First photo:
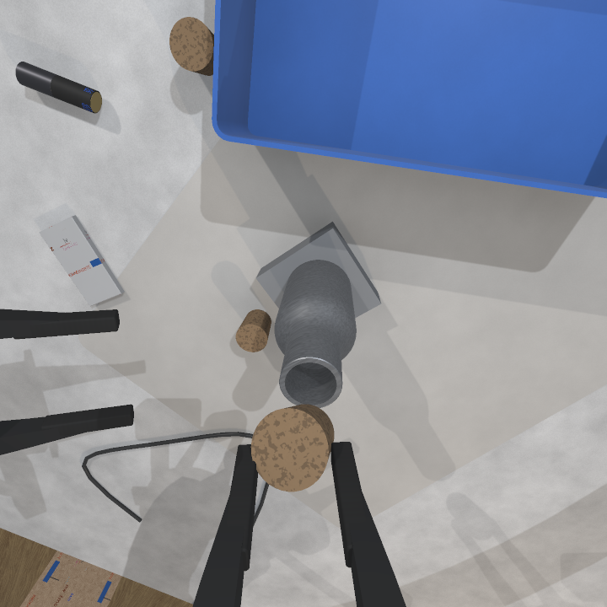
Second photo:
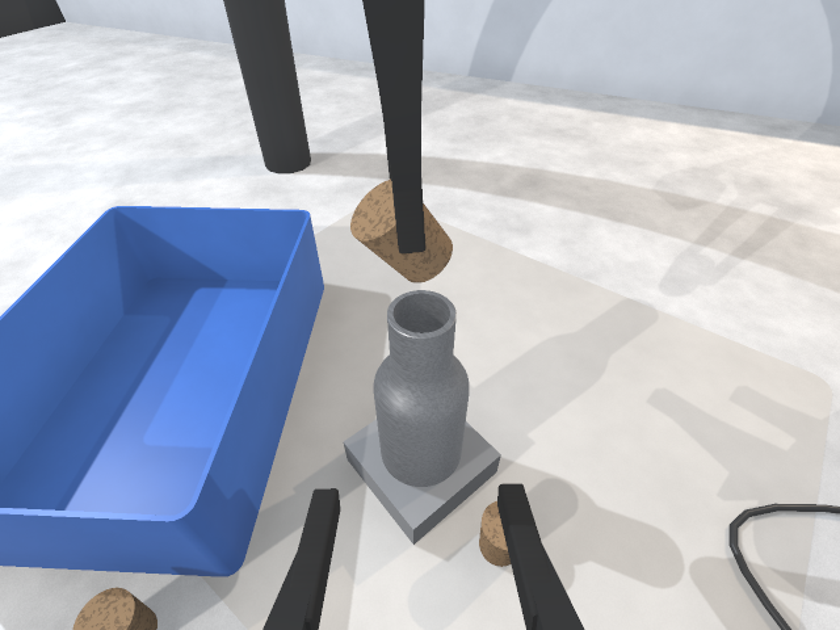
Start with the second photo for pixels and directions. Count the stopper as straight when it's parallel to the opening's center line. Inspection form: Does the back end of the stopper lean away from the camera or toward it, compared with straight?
The back end leans 13° toward the camera.
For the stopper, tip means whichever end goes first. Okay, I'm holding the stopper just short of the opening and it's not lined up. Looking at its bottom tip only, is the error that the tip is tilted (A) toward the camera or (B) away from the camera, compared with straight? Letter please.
B
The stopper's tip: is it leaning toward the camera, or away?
away
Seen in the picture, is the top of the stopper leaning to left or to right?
left
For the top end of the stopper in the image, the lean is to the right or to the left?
left
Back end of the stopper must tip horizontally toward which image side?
Right
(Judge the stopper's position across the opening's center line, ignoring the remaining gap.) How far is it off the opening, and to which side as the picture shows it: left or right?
1.9 mm to the right
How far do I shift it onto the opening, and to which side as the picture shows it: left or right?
1.9 mm to the left
